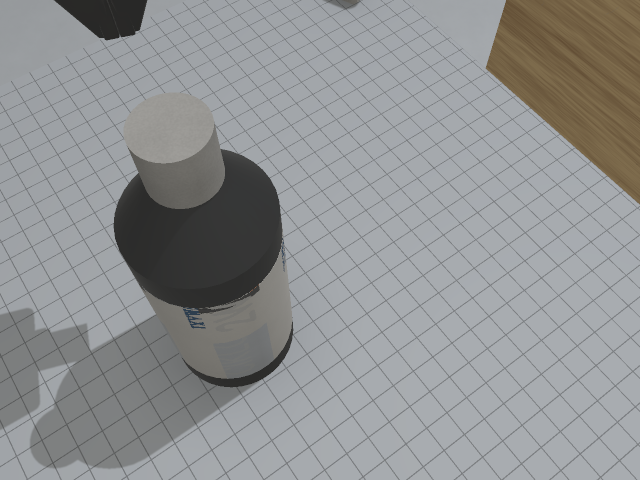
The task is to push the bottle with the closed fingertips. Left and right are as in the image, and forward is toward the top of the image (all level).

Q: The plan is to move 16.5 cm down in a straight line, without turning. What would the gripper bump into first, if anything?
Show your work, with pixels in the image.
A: Path of the gripper's tip: [119, 30] to [198, 252]
Height above the table: 16.7 cm to 0.2 cm
After 10.0 cm, the body of the gripper hits the bottle at [177, 150].
Answer: The bottle
